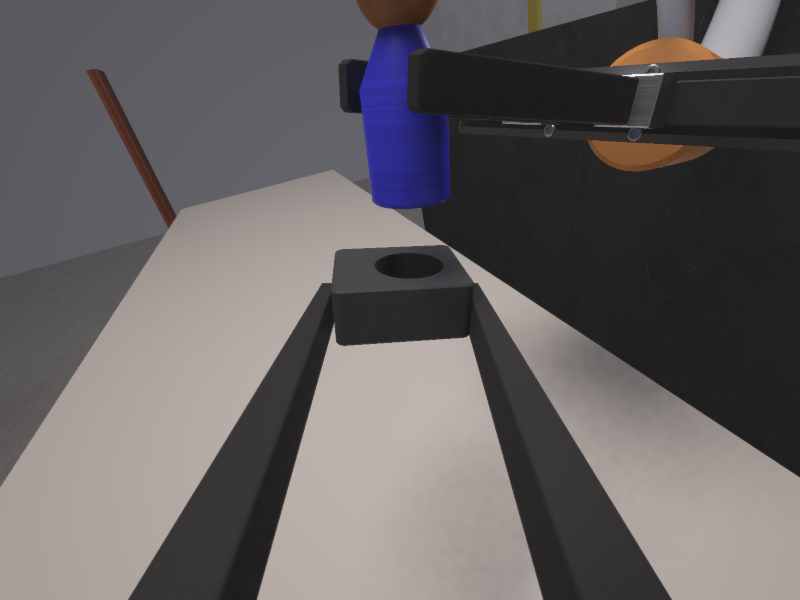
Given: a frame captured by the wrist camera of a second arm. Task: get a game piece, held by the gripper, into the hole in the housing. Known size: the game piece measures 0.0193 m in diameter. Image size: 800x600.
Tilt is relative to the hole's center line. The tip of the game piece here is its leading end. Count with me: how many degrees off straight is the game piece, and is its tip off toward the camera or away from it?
2 degrees, away from the camera.
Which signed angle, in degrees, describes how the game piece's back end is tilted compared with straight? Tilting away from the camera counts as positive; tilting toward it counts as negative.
-2°
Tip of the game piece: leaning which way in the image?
Right
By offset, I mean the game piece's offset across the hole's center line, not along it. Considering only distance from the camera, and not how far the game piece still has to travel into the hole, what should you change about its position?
Move it farther from the camera
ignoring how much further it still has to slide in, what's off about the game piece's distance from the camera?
it's too close
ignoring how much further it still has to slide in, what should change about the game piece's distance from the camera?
make it farther
